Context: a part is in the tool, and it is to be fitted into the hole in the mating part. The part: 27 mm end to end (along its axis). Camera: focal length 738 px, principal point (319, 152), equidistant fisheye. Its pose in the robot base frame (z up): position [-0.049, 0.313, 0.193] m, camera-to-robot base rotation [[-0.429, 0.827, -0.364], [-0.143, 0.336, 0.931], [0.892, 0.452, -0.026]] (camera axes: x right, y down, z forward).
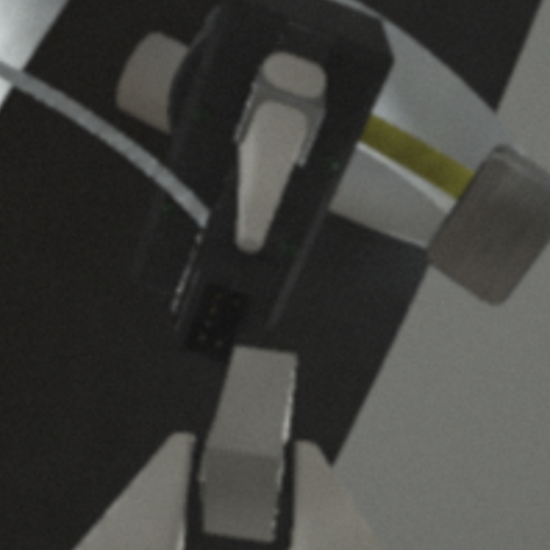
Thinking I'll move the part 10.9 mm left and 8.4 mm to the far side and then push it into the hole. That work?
Not yet. Tilt the part's back end 4° right, pivoting on its leading end. Roll it 16° clockwise, as seen from its back end. Then make that move, and guide it straight in.

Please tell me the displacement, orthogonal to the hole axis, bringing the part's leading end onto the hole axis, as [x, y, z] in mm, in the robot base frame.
[9.1, 6.1, -8.3]

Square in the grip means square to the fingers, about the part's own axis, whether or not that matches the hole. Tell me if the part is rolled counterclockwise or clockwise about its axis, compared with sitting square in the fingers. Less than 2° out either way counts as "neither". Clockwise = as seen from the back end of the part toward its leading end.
neither

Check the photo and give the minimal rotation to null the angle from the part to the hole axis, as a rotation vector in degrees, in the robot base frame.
[-3, -3, 0]

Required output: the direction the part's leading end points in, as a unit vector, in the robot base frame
[-0.68, 0.72, -0.13]

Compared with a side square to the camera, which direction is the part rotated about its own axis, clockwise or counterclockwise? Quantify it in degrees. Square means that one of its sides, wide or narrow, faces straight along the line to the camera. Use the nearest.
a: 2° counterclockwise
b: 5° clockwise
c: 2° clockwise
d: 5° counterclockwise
d
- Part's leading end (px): (262, 390)
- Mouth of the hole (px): (218, 324)
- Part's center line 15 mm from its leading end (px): (251, 446)
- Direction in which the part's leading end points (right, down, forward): [0.07, -0.37, 0.92]
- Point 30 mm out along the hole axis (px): (200, 417)
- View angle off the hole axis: 38°
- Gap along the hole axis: 28.9 mm
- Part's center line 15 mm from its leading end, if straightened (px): (257, 448)
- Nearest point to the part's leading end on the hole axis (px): (201, 413)
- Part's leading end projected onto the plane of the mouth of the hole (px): (271, 302)
